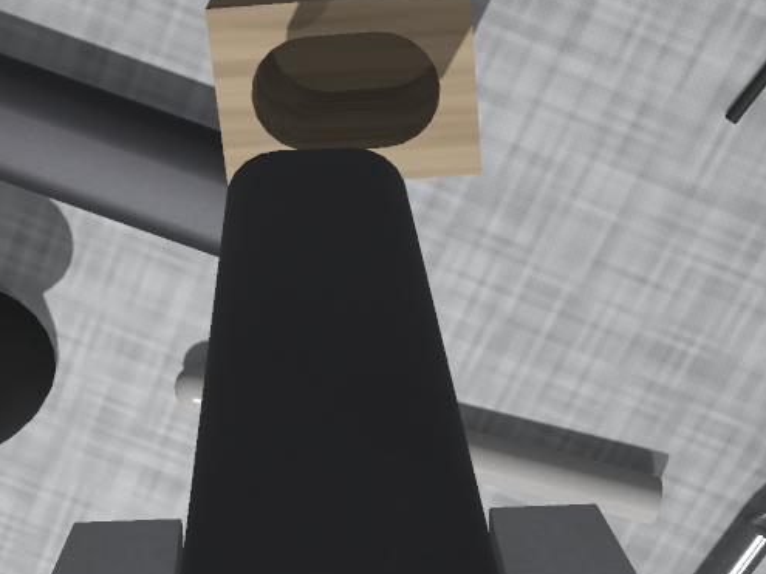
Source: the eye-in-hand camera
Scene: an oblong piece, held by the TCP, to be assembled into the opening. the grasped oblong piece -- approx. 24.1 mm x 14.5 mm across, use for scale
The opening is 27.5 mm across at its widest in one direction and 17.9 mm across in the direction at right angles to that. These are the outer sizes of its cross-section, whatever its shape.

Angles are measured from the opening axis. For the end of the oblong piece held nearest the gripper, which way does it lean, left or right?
right
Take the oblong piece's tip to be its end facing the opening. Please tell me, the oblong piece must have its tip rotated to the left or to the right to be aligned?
To the right.
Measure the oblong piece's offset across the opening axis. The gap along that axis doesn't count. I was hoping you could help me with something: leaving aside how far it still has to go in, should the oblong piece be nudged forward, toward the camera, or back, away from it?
forward
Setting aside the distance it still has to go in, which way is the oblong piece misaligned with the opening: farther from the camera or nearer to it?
Farther
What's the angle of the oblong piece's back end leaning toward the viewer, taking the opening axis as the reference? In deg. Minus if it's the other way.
6
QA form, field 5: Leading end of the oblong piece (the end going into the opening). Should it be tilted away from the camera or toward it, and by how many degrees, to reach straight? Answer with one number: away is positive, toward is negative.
-6°
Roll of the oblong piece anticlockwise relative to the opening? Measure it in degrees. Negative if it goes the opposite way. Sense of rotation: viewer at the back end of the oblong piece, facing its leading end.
-4
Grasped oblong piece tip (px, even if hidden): (316, 198)
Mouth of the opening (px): (345, 92)
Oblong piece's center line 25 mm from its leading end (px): (320, 267)
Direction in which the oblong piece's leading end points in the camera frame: [-0.01, -0.28, 0.96]
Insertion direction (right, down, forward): [0.09, -0.36, 0.93]
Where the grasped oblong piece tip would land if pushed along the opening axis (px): (327, 138)
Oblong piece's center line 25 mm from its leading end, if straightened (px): (299, 284)
